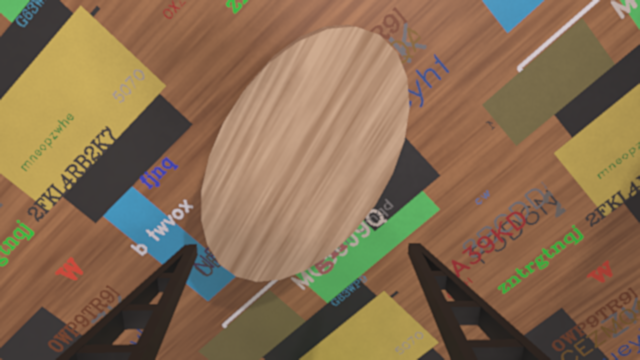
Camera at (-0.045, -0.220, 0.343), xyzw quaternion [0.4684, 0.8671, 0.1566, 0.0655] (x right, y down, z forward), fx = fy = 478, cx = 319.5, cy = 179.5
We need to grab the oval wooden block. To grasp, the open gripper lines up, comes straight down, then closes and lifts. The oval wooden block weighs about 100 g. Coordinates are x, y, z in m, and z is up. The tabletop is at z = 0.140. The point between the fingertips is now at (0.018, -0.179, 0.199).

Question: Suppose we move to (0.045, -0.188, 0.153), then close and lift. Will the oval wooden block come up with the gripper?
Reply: No.
